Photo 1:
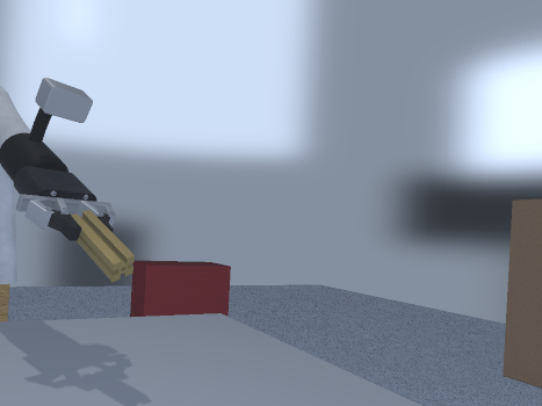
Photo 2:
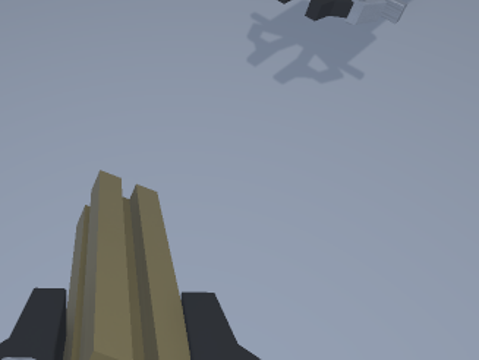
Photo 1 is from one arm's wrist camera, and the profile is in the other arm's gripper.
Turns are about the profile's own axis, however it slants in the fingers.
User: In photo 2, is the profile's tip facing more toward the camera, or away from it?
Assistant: away

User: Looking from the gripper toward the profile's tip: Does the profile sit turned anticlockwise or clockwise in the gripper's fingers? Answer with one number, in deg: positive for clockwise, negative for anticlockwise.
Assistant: 22

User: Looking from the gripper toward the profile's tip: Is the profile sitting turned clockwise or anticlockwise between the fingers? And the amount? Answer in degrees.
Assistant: 22 deg clockwise

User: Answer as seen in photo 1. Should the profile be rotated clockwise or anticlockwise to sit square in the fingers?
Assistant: clockwise

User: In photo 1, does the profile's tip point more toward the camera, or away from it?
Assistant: toward
